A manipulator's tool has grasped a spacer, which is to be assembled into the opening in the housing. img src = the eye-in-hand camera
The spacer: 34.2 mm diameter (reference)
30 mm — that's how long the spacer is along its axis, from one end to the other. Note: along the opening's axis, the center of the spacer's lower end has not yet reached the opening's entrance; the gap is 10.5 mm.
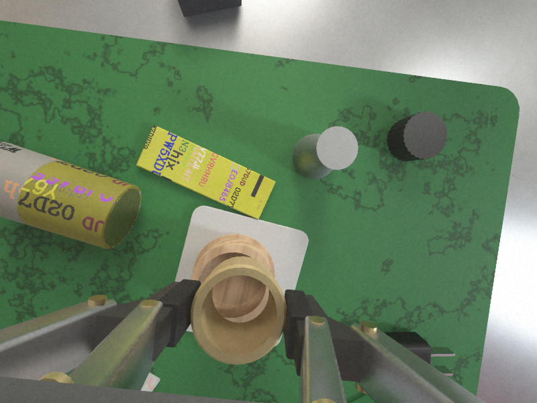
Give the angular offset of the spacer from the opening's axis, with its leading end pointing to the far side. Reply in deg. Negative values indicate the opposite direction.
11.7
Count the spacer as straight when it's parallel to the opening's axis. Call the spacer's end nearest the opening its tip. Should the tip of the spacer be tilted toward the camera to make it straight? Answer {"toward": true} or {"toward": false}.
{"toward": true}
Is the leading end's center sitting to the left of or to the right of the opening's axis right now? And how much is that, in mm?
4.4 mm right
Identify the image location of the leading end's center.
(240, 293)
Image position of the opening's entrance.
(232, 285)
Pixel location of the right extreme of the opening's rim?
(266, 287)
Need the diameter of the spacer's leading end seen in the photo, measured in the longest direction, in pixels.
75
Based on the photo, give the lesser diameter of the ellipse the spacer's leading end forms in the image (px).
71
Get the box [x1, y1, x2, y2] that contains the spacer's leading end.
[204, 256, 276, 330]
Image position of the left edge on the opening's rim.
(198, 283)
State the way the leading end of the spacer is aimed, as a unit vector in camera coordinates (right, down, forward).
[-0.10, 0.12, 0.99]
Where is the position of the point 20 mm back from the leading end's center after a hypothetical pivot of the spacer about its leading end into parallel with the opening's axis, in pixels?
(239, 316)
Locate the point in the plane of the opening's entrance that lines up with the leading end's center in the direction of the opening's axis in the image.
(241, 283)
